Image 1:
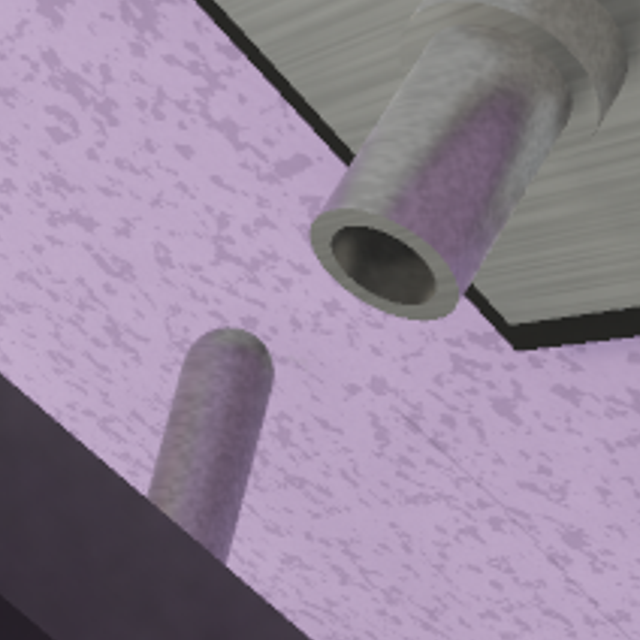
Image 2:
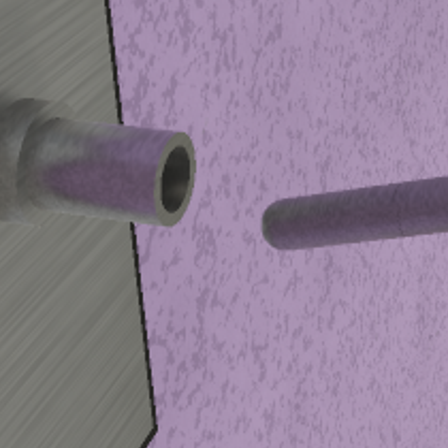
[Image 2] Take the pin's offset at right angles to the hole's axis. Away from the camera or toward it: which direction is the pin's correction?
Toward the camera.
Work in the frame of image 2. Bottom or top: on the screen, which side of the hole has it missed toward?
bottom
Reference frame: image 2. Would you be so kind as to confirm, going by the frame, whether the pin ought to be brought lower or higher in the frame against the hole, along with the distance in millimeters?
Higher, 4.2 mm
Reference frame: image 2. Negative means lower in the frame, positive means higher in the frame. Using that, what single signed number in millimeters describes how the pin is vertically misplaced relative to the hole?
-4.2 mm
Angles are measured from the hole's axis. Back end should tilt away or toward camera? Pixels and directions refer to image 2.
away
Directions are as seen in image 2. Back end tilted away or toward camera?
toward
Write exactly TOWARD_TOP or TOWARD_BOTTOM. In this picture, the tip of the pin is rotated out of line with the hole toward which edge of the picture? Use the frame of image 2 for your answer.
TOWARD_BOTTOM
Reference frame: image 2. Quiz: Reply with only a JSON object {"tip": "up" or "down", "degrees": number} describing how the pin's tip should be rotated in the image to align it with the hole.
{"tip": "up", "degrees": 13}
